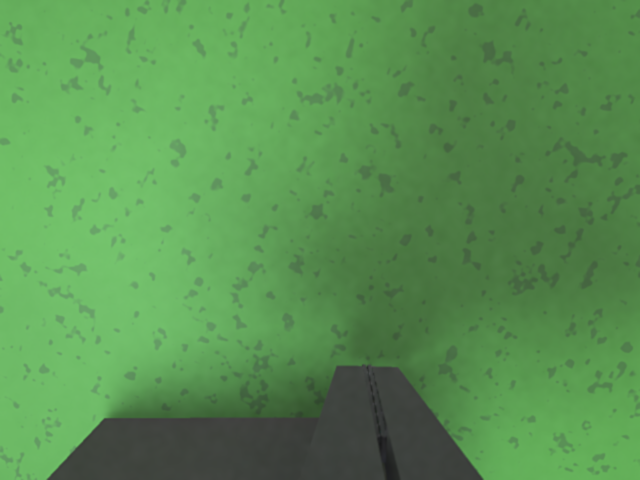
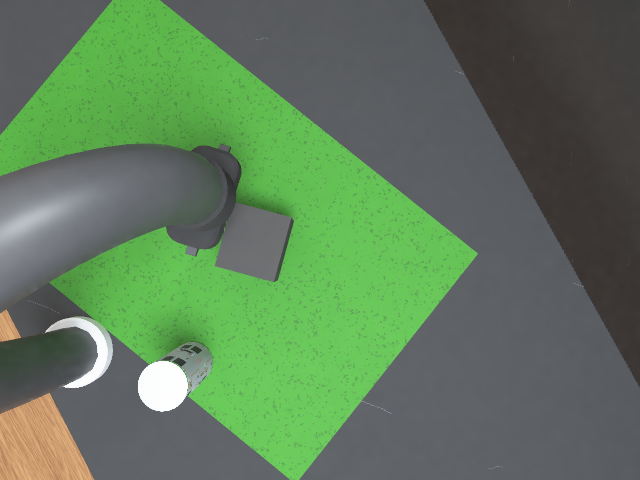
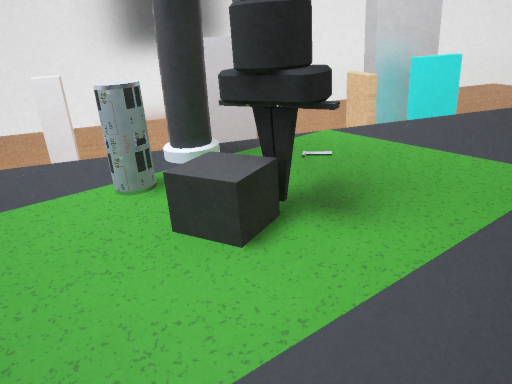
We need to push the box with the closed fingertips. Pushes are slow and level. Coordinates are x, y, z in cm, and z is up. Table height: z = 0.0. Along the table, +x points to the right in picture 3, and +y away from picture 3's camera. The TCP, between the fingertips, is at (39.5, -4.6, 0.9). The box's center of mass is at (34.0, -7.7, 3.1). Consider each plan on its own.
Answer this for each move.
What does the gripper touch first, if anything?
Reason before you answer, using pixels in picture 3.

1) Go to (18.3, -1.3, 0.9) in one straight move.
Path of the gripper's tip: (279, 200) to (95, 200)
Height above the table: 0.9 cm to 0.9 cm
After 3.1 cm, a finger hits the box at (256, 155).
Answer: The box

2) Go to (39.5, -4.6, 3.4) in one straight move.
Path of the gripper's tip: (279, 200) to (278, 178)
Height above the table: 0.9 cm to 3.4 cm
Nothing is in the way.
Answer: Nothing
